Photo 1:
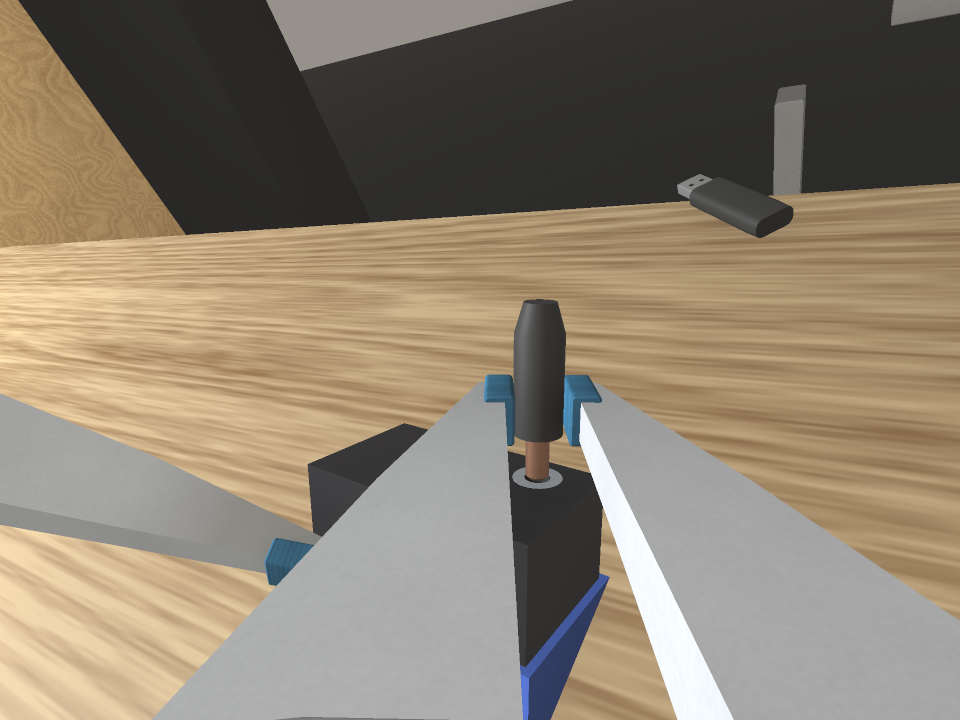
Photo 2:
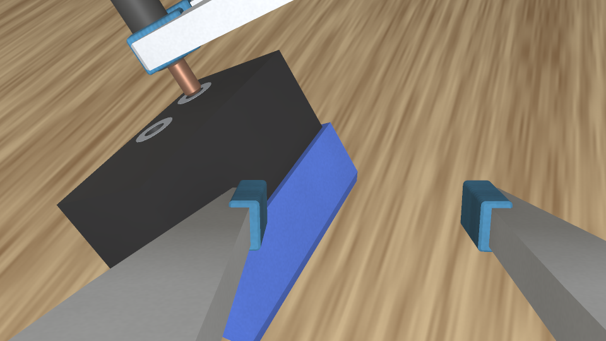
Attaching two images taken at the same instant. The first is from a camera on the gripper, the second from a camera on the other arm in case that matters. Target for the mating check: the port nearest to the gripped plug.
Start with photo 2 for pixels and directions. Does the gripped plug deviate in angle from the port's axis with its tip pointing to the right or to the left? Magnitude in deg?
0 deg
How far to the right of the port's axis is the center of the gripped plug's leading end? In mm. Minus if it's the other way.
0.2
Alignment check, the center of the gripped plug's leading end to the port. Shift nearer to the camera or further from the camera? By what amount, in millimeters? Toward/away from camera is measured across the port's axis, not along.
further, 0.2 mm
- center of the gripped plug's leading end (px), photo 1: [536, 477]
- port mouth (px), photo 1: [537, 477]
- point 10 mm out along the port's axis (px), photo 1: [538, 437]
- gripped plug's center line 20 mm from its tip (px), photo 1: [538, 395]
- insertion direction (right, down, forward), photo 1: [0.00, 0.97, 0.24]
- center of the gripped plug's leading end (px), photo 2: [194, 92]
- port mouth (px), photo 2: [194, 93]
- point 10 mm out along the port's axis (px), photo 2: [175, 64]
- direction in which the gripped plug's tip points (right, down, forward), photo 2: [0.47, 0.79, 0.40]
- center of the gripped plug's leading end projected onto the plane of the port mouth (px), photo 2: [195, 93]
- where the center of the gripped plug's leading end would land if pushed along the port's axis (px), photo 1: [536, 477]
